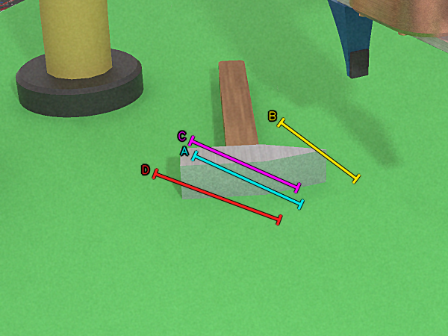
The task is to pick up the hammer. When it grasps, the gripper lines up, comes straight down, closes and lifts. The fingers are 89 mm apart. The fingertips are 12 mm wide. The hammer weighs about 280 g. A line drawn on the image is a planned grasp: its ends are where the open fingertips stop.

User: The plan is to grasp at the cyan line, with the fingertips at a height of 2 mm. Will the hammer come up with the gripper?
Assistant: Yes.
